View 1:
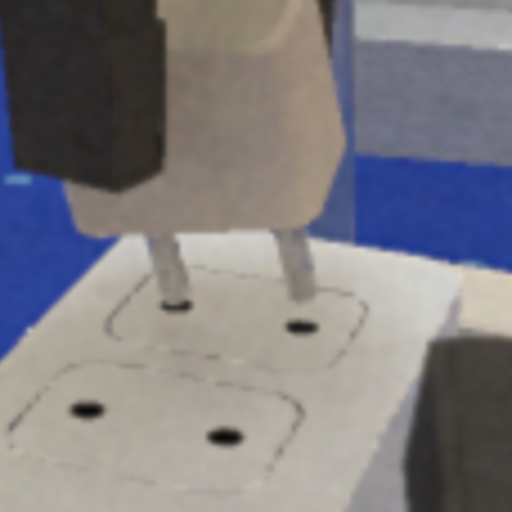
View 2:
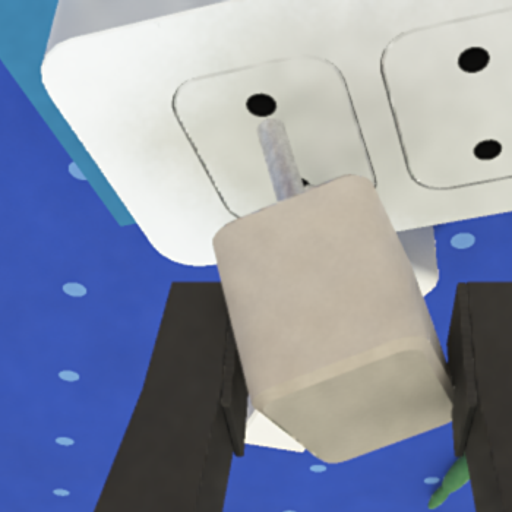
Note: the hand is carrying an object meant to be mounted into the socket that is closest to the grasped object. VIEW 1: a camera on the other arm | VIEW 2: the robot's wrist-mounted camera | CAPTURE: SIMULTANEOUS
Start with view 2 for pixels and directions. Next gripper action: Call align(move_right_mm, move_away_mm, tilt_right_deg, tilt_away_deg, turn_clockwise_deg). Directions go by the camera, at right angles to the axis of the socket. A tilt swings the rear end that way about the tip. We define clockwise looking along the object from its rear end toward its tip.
align(-1.8, 1.5, -15, -6, 3)

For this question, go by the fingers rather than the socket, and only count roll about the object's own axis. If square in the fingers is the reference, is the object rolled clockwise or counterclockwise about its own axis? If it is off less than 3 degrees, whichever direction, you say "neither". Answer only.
Counterclockwise

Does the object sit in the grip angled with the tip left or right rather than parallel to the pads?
Left
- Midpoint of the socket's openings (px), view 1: (238, 316)
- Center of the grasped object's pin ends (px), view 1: (240, 297)
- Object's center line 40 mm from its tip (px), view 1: (177, 49)
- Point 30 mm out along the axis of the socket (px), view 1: (244, 120)
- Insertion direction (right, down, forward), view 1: [-0.01, 0.86, 0.52]
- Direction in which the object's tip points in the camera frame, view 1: [0.23, 0.75, 0.62]
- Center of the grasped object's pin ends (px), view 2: (290, 160)
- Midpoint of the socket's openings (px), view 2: (279, 148)
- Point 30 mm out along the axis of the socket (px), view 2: (275, 294)
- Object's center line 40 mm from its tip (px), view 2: (358, 377)
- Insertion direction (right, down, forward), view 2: [-0.02, -0.84, 0.55]
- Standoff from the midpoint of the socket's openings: 4 mm
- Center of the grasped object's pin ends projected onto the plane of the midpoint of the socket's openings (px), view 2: (290, 142)
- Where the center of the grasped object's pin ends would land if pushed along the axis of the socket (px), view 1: (239, 323)
